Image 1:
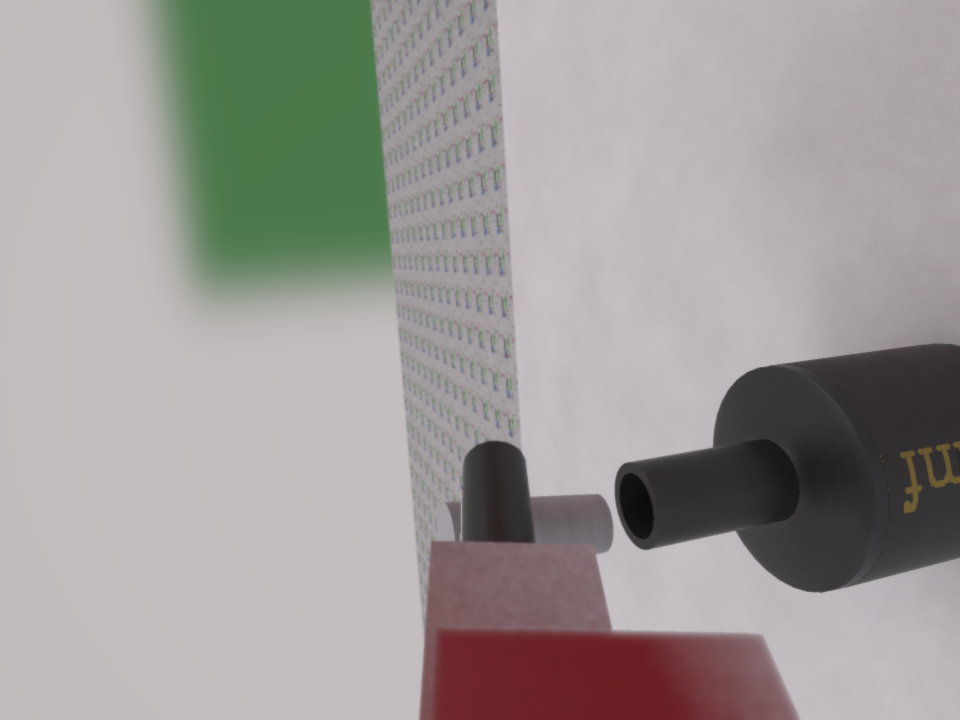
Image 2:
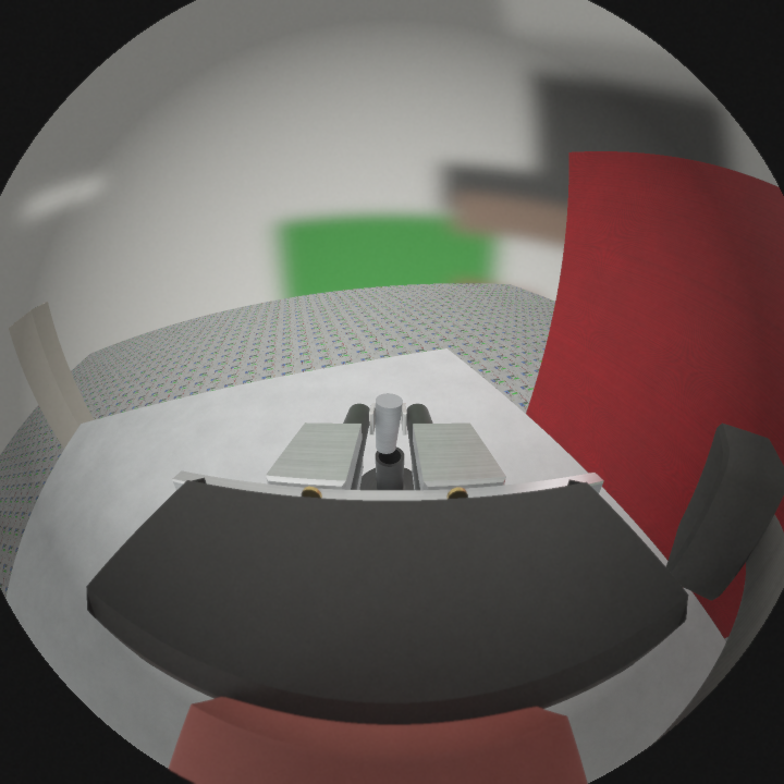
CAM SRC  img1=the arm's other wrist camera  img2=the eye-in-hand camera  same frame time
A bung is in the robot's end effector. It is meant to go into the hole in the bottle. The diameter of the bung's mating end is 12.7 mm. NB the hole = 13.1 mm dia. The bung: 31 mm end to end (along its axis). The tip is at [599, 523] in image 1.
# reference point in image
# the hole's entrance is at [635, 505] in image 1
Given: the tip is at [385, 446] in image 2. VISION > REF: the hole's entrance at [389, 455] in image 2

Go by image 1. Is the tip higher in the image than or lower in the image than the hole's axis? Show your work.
Tip at [599, 523], hole at [635, 505]
Gap along the axis ≈ 7.8 mm
Pushed straight in, it lands at [635, 515]
Its miss has a component of 9.9 px down in the image
Scale that way ≈ 5.24 px/mm
Offset = 9.9 / 5.24 = 1.9 mm
Final answer: Lower

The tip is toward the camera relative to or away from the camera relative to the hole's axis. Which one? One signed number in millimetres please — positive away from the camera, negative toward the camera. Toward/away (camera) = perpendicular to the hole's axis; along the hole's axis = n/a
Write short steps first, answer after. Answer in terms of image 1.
Image 1: tip at [599, 523], hole at [635, 505]
Image 2: tip at [385, 446], hole at [389, 455]
Let g be the gap along the axis, d the offset away from image 1's camera, and s the offset downward in image 1
s ≈ 1.9 mm
In image 1 it looks 7.5 mm out along the axis: 0.89 g + 0.46 d = 7.5
In image 2 it looks -2.2 mm across the axis (right is positive): -0.7 d - 0.72 s = -2.2
Solving: g = 7.8 mm, d = 1.2 mm
Final answer: 1.2

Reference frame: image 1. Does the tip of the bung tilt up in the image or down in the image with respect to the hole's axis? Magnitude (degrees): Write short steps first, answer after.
Tip at [599, 523]
30 mm back along its center line: [450, 539]
If it were straight, that would be at [451, 552]
The difference has a component of 13.2 px up in the image
At about 5.68 px/mm, that's 13.2 / 5.68 = 2.3 mm
Its rear end leans asin(2.3 / 30) = 4° that way, so its tip points down in the image
Final answer: Down, 4°
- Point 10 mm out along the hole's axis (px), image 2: [389, 443]
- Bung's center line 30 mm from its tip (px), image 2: [389, 401]
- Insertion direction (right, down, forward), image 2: [0.00, 0.84, 0.55]
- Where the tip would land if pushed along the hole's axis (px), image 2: [385, 456]

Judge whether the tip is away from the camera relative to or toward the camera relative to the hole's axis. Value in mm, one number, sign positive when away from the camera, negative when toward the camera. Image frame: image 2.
-0.4

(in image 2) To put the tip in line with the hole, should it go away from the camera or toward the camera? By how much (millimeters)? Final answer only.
Away, 0.4 mm
